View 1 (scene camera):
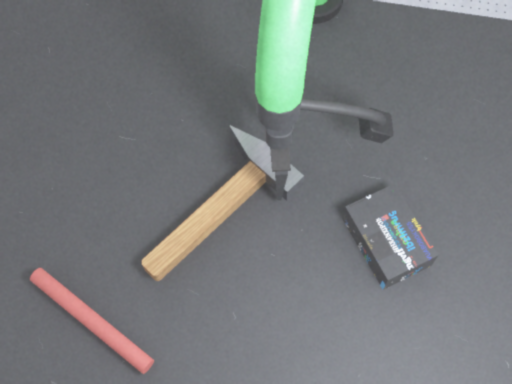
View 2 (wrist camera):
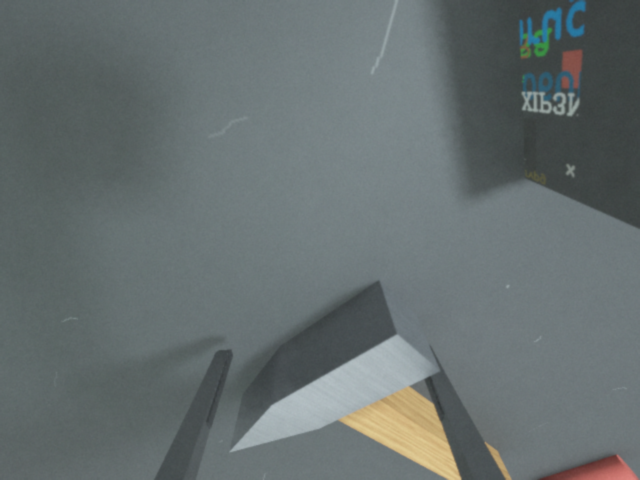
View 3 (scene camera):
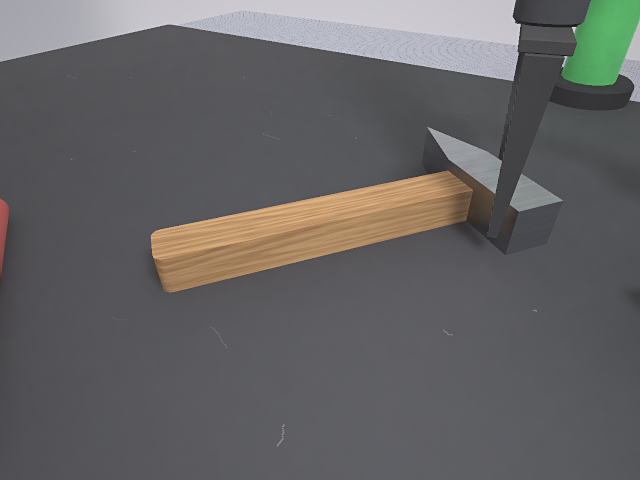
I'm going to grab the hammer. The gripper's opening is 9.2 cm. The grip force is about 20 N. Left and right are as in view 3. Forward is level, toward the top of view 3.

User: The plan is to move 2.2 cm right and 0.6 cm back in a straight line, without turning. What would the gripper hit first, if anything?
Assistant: The hammer
